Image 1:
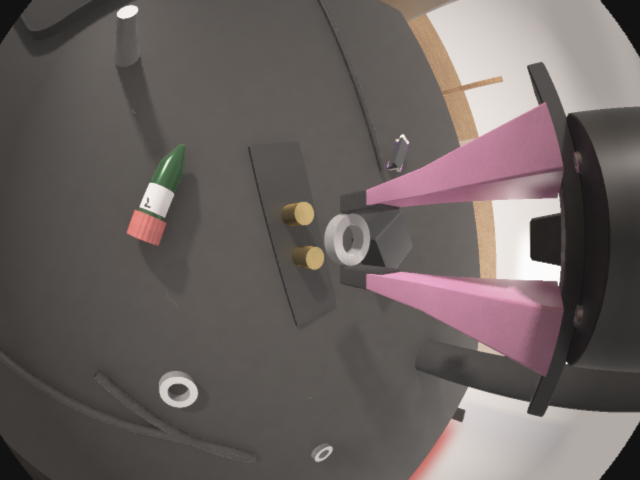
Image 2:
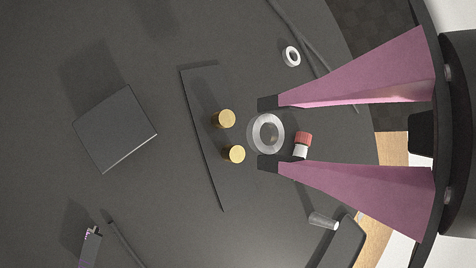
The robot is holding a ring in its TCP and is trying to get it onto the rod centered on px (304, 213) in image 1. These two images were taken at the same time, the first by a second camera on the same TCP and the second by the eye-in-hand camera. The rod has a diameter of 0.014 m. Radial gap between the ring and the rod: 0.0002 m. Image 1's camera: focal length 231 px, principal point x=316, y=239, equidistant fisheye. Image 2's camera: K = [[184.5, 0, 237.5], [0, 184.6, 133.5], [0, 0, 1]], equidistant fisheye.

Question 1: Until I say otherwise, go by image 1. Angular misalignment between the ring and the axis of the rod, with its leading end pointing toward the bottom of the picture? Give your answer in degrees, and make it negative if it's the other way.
-2
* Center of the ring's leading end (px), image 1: x=343, y=238
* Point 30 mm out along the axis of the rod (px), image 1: x=339, y=209
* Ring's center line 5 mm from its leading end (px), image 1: x=350, y=239
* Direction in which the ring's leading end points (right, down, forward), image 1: [-0.61, -0.05, 0.79]
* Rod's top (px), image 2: x=237, y=154
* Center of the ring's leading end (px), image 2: x=262, y=134
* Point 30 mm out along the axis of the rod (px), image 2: x=260, y=157
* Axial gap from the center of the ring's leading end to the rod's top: 33 mm
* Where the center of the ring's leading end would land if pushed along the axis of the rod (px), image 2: x=236, y=135
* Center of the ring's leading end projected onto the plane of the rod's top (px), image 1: x=304, y=237

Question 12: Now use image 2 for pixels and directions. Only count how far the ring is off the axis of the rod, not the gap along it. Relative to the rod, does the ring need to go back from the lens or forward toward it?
Back from the lens, 2 mm.

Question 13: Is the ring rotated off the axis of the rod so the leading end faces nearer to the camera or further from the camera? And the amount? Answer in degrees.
0 deg
